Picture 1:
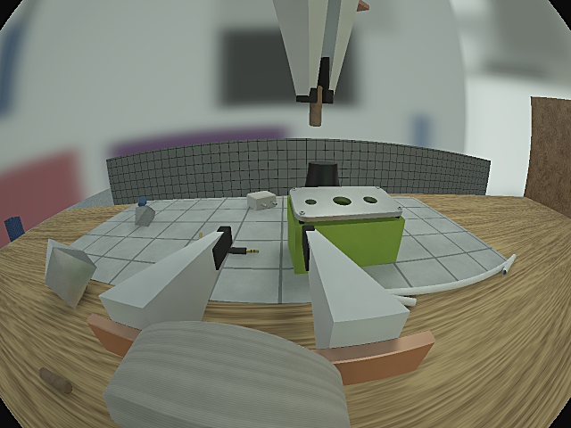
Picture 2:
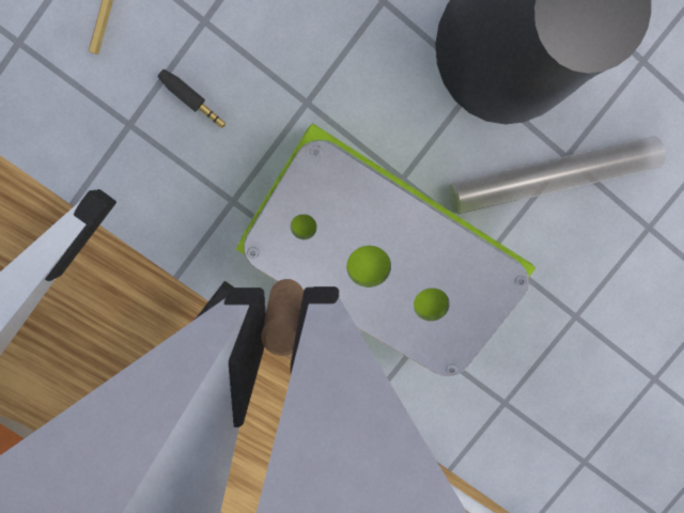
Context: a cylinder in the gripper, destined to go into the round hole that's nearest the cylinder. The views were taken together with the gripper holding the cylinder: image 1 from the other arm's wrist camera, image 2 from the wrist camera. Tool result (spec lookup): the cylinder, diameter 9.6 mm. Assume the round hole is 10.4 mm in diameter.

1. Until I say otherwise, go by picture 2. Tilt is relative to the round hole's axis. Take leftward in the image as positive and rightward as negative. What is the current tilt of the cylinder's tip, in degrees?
2°

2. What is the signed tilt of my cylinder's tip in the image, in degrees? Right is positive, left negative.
-2°

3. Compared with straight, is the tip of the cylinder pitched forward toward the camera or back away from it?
The tip is pitched back away from the camera.

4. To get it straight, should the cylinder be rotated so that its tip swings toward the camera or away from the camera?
Toward the camera

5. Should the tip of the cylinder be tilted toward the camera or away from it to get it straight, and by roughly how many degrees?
Toward the camera, 5°
